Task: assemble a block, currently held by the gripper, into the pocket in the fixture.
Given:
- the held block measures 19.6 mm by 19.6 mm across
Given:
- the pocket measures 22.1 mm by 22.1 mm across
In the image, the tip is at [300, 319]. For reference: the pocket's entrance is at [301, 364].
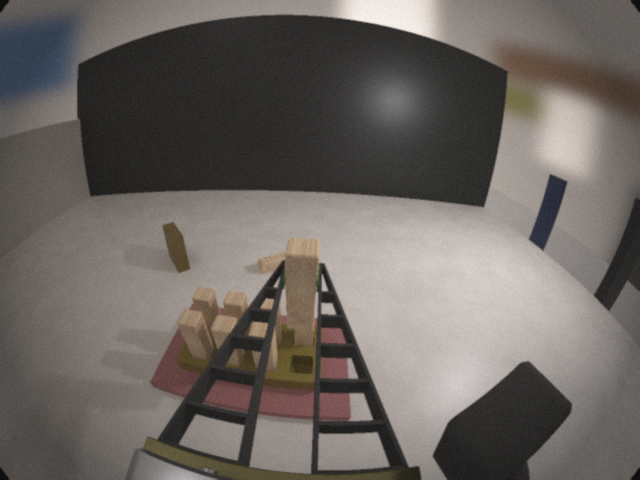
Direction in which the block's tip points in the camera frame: [-0.07, 0.86, 0.51]
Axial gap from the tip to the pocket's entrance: 73.8 mm
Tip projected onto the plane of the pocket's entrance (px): [299, 369]
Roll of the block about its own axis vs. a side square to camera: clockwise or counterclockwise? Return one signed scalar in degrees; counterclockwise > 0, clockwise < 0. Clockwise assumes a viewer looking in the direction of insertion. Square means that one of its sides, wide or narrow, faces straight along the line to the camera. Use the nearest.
-3.5
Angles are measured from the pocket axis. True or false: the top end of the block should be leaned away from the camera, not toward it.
True
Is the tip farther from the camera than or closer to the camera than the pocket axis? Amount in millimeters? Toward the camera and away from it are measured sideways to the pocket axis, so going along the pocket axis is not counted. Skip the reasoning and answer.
6.4 mm closer
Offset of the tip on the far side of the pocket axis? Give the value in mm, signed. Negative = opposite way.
-6.4
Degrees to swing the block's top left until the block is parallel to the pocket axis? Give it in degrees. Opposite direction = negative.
-0.1
